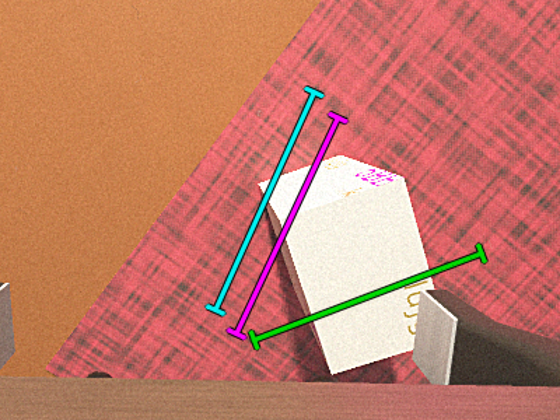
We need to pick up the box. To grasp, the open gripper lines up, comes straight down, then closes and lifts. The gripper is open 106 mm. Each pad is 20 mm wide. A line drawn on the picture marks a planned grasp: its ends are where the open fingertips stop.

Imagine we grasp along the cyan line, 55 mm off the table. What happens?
A finger catches its edge, and pushes it aside.
